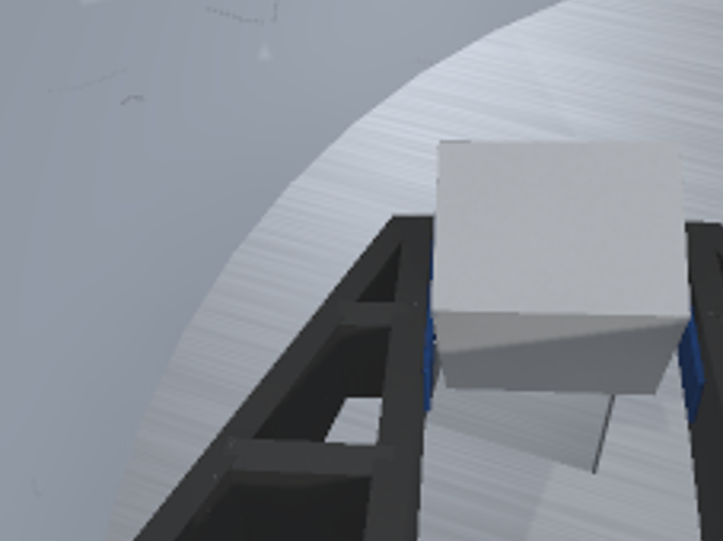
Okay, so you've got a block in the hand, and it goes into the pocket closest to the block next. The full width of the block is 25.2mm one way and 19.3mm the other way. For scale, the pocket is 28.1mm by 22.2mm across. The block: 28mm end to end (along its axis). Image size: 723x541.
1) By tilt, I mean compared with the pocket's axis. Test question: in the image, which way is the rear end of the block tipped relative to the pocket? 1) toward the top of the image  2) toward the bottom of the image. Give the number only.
1
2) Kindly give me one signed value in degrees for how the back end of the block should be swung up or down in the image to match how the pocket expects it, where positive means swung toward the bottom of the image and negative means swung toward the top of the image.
+2.7°
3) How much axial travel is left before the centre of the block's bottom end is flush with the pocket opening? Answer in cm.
Hard to tell from nearly end-on: roughly 1.80 to 3.60 cm. A side view would help.
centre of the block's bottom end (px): [548, 317]
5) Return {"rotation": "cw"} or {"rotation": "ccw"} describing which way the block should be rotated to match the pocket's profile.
{"rotation": "cw"}
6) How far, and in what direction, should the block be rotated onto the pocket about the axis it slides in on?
14.7 degrees clockwise
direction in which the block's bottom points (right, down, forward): [0.11, 0.42, 0.90]
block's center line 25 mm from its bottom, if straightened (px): [559, 247]
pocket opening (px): [522, 375]
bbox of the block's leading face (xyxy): [446, 245, 654, 395]
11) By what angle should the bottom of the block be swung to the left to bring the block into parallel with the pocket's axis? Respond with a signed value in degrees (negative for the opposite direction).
0.4
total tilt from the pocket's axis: 2.7°
